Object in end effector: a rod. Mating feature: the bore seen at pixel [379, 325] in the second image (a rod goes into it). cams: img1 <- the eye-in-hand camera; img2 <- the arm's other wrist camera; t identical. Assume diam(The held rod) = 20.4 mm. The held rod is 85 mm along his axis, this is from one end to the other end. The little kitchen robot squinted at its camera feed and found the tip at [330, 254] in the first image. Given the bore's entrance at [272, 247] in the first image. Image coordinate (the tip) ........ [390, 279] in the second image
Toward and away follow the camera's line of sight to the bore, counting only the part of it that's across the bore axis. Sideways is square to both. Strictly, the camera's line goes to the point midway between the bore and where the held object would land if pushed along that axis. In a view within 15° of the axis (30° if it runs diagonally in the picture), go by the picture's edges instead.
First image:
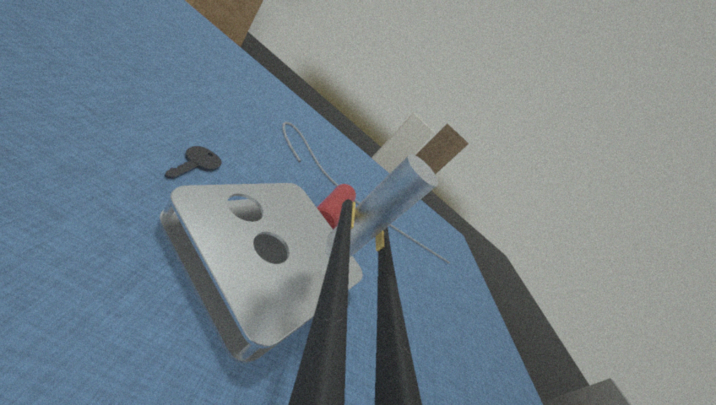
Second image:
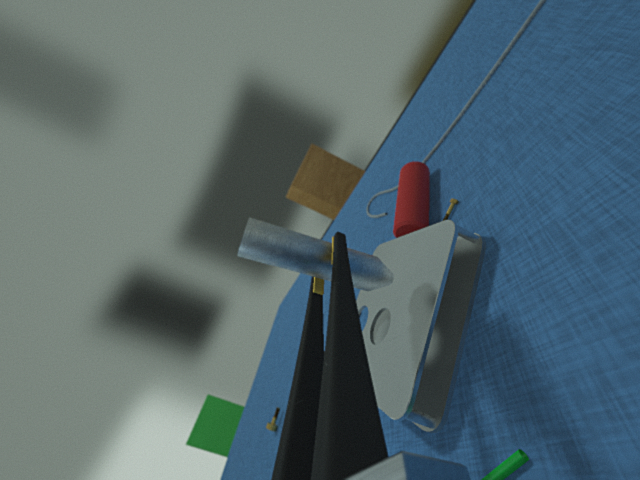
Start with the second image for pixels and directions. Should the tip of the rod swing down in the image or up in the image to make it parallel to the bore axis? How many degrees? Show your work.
Tip at [390, 279]
50 mm back along its center line: [309, 255]
If it were straight, that would be at [312, 243]
The difference has a component of 12.6 px down in the image
At about 1.84 px/mm, that's 12.6 / 1.84 = 6.8 mm
Its tail end leans asin(6.8 / 50) = 8° that way, so its tip points up in the image
So: Down, 8°
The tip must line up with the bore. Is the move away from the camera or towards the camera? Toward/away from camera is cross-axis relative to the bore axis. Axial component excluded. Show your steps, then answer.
The second image: tip at [390, 279], bore at [379, 325]
The first image: tip at [330, 254], bore at [272, 247]
Let g be the gap along the axis, d the offset away from the second image's camera, and s the offset downward in the second image
s ≈ -28.4 mm
In the second image it looks 3.2 mm out along the axis: 0.9 g + 0.44 d + 0.04 s = 3.2
In the first image it looks 32.1 mm across the axis (right is positive): -0.83 d - 0.56 s = 32.1
Solving: g = 14.4 mm, d = -19.5 mm
So: Away
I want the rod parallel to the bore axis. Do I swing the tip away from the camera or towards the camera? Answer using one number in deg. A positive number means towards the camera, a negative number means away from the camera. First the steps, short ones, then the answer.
If it were straight, the rod would be seen about 65° from end-on
It's seen about 60° from end-on
Its tail end leans 65 - 60 = 5° towards the camera, so its tip points away from the camera
So: 5
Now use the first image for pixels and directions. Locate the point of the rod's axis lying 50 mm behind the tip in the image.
[377, 211]
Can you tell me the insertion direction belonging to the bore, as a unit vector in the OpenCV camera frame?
[-0.64, 0.65, 0.41]
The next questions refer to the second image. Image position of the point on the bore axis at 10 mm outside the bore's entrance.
[366, 320]
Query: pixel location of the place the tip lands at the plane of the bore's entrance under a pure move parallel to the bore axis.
[411, 288]
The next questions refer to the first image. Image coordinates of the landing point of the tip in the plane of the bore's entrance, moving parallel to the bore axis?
[317, 266]
